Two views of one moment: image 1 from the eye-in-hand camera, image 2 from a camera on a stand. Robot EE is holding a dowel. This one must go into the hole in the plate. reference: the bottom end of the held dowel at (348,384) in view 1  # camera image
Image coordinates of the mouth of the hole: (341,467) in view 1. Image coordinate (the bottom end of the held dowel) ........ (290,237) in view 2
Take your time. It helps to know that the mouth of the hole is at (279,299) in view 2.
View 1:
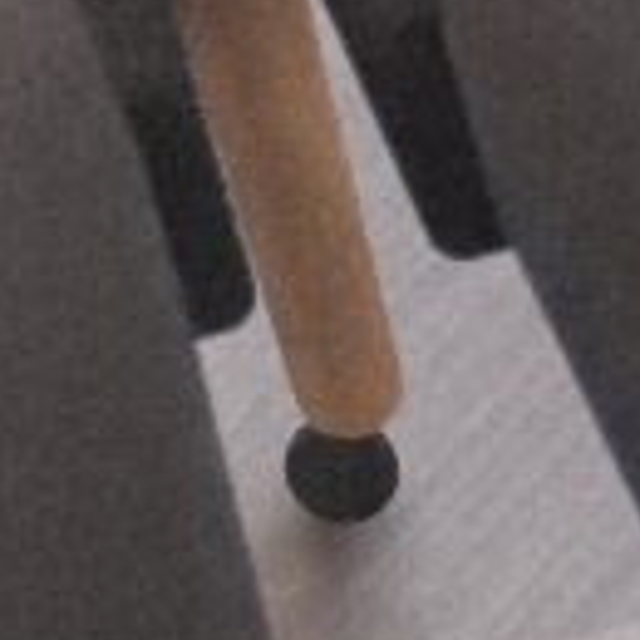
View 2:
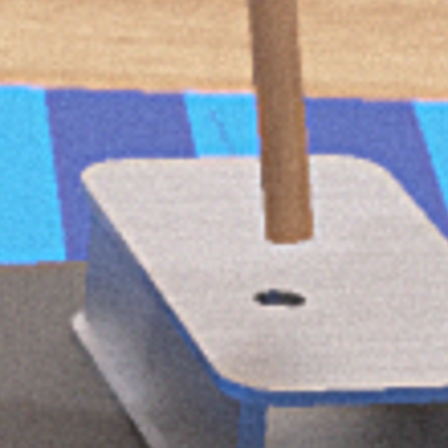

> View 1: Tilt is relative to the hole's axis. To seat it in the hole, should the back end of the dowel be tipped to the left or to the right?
right
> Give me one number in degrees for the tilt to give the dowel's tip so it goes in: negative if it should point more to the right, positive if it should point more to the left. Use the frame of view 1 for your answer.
+9°
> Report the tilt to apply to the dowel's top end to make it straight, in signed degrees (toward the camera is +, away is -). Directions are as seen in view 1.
-3°
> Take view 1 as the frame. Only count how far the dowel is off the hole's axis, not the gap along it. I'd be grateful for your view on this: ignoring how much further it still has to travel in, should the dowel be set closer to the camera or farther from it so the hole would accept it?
closer
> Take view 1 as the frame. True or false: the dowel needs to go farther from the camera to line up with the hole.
False
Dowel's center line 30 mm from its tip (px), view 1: (260,72)
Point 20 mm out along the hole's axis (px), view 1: (359,271)
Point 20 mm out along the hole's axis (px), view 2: (294,122)
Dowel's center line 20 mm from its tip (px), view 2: (276,55)
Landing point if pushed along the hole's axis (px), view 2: (285,296)
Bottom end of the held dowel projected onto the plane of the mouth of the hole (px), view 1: (342,448)
